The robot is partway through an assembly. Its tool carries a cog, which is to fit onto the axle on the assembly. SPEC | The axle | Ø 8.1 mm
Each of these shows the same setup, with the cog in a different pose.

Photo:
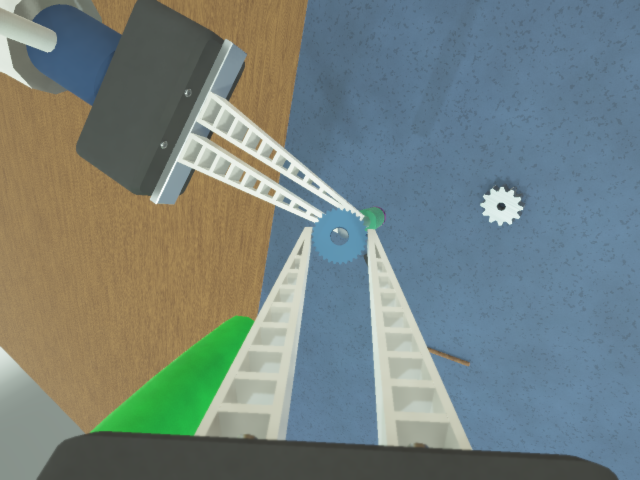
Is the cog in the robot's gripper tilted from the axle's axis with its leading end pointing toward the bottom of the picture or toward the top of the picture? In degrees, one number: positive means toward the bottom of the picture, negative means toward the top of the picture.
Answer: 7.6
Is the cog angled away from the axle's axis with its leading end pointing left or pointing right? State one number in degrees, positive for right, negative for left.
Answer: -11.5
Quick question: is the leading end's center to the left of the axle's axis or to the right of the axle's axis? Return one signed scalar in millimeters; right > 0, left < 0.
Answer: 0
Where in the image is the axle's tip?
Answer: (345, 230)
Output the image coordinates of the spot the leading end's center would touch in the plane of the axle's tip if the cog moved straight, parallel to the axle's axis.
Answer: (345, 233)

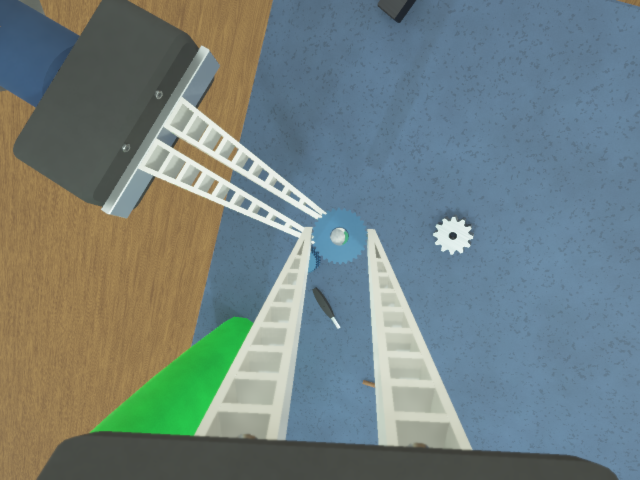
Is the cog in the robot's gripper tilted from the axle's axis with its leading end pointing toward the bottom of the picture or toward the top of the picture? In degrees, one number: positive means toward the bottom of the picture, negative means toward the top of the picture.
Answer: 0.0
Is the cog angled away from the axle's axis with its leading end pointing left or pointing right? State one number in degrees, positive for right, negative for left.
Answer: 0.0
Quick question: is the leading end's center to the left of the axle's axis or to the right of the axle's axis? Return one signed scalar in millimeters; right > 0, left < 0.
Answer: 1
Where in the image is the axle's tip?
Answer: (336, 237)
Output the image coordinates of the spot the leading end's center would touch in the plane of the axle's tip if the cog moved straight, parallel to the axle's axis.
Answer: (339, 237)

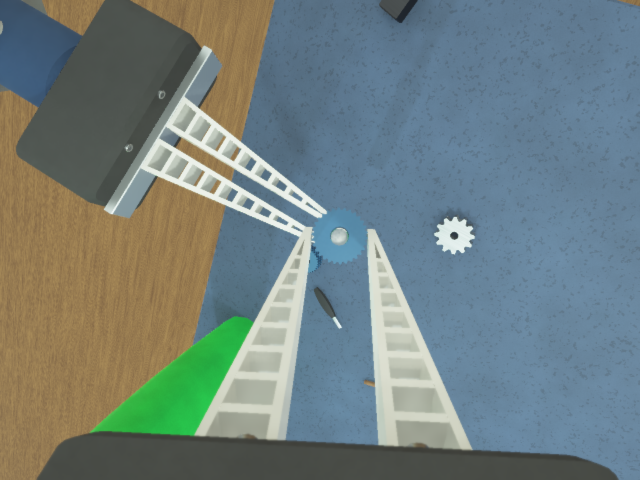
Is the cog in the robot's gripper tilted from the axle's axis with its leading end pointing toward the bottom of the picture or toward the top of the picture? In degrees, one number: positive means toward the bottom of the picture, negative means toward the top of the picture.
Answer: 0.3
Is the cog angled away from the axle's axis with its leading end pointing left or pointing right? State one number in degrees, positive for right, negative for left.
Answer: 0.0
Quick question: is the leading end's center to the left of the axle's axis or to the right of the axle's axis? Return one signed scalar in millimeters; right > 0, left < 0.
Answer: 0
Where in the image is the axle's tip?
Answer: (339, 237)
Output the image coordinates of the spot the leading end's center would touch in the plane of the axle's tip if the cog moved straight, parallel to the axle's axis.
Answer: (339, 237)

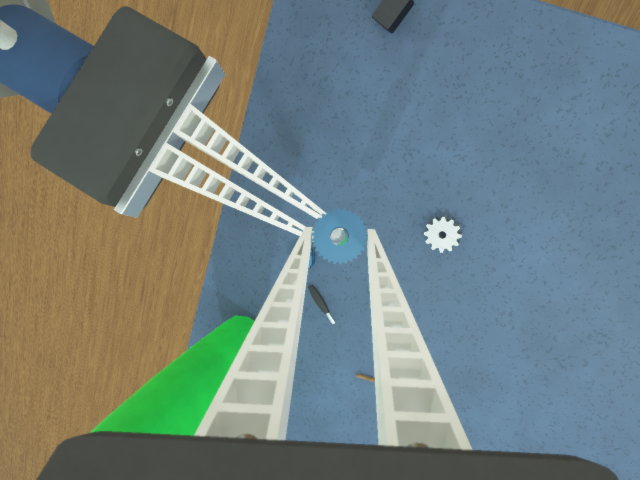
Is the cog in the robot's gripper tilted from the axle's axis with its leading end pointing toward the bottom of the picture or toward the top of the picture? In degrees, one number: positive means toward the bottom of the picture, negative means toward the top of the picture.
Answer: 0.1
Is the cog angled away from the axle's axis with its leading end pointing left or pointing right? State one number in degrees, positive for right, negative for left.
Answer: 1.4
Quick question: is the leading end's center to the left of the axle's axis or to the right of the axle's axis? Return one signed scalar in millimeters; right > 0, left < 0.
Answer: 1
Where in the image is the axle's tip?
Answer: (337, 235)
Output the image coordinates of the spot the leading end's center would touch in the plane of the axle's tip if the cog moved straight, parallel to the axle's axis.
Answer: (338, 238)

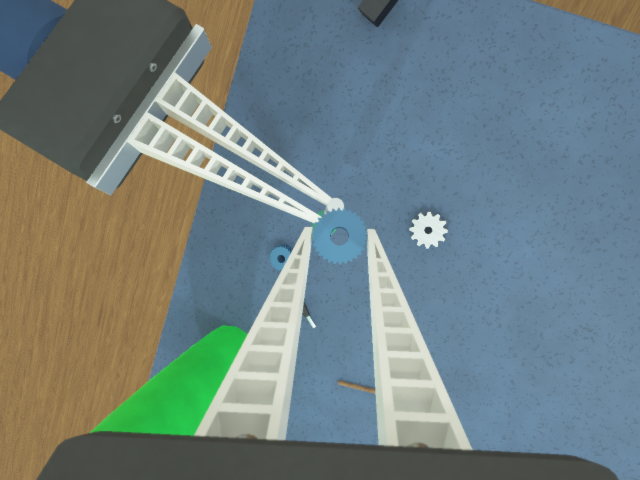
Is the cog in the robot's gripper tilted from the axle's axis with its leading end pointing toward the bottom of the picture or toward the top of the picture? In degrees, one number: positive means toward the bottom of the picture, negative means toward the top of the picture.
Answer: -3.5
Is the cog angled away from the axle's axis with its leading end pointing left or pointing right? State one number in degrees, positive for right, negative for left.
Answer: 6.0
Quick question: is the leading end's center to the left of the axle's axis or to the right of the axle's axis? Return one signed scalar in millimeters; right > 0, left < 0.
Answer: 1
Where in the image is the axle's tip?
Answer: (335, 206)
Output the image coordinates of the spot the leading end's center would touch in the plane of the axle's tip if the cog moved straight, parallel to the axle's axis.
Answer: (337, 238)

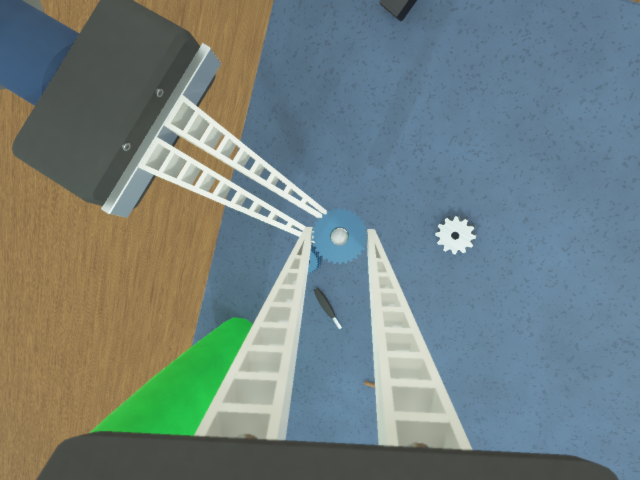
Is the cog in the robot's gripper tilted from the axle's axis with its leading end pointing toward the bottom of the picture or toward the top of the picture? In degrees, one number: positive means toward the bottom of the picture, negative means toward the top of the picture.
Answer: 0.0
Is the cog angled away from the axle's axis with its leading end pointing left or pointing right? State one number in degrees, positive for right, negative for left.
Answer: 0.0
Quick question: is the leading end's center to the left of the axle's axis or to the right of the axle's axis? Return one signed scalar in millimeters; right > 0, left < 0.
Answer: 0
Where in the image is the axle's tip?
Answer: (339, 237)
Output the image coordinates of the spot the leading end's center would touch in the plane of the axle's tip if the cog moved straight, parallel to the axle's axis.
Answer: (339, 237)

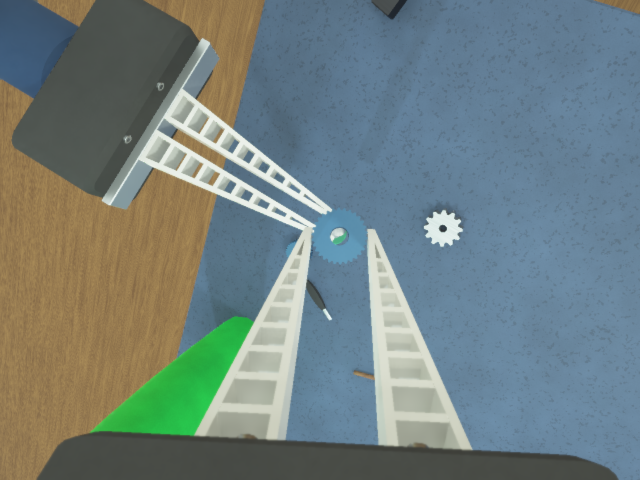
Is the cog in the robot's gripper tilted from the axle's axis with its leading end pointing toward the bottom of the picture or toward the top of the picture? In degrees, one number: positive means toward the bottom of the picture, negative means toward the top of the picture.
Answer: 0.6
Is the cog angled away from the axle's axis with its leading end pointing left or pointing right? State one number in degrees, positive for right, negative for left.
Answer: 2.4
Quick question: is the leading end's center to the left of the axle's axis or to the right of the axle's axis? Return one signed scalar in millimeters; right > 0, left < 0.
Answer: 0
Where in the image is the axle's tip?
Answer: (338, 227)
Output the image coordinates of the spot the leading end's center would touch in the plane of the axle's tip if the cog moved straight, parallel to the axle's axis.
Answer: (338, 237)

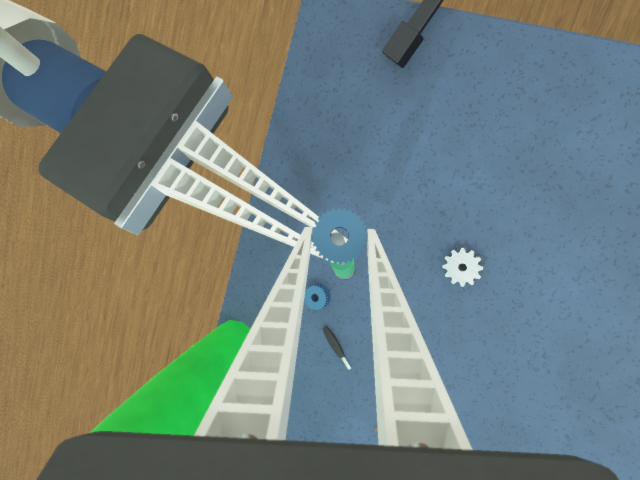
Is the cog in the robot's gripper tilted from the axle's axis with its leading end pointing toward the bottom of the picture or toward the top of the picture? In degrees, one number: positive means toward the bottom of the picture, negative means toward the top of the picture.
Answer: -9.2
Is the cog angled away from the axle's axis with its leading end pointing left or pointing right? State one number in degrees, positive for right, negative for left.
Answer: -2.6
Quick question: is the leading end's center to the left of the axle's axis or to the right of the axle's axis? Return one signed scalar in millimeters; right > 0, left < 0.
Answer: 2
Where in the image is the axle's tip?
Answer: (336, 240)
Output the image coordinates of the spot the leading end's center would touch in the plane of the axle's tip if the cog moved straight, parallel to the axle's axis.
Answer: (340, 240)
